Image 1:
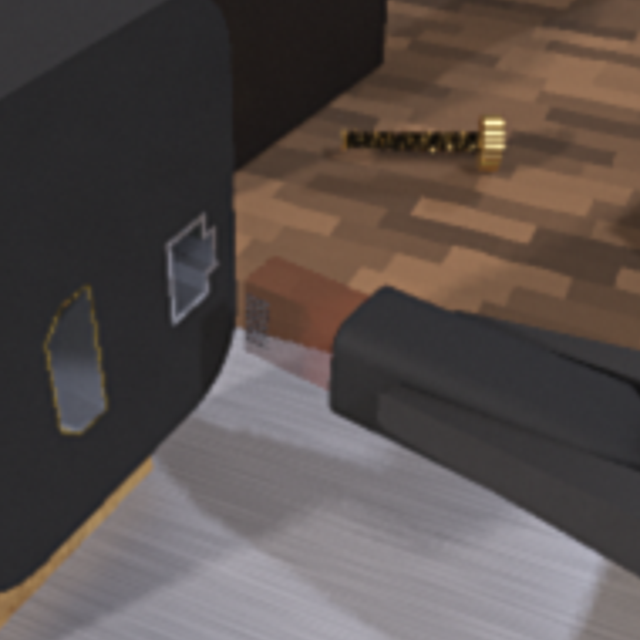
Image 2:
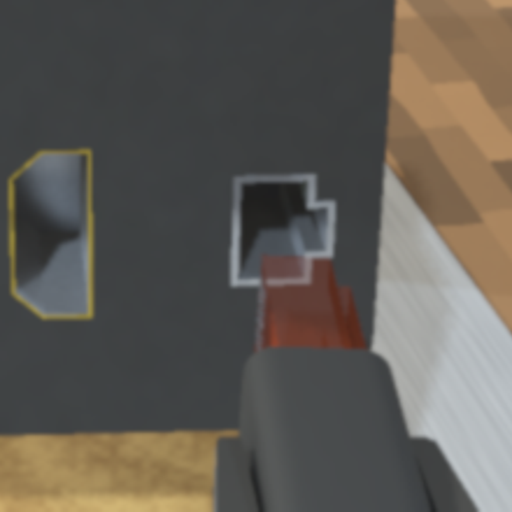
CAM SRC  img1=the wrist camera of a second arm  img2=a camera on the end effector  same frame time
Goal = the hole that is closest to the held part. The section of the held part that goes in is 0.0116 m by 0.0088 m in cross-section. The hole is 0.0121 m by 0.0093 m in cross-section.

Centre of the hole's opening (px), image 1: [188, 269]
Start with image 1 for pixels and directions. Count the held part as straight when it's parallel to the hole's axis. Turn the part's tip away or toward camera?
toward
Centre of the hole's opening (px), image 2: [272, 230]
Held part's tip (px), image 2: [291, 304]
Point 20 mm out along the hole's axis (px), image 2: [309, 355]
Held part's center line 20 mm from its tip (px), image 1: [391, 363]
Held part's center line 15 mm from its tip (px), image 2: [313, 409]
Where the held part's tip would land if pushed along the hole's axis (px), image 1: [188, 275]
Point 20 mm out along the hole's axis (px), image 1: [318, 320]
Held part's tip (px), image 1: [257, 302]
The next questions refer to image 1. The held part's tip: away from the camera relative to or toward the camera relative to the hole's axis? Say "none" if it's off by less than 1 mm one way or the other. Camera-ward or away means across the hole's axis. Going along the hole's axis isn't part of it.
none
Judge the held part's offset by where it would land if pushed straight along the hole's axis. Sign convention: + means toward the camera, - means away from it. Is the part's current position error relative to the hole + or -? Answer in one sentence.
The error is -.
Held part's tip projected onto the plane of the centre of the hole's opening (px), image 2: [272, 238]
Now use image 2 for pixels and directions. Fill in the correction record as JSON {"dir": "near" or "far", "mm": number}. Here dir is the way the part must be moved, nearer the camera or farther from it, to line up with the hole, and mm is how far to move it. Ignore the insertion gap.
{"dir": "near", "mm": 1}
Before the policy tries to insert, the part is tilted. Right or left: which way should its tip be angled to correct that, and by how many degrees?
Left, 3 degrees
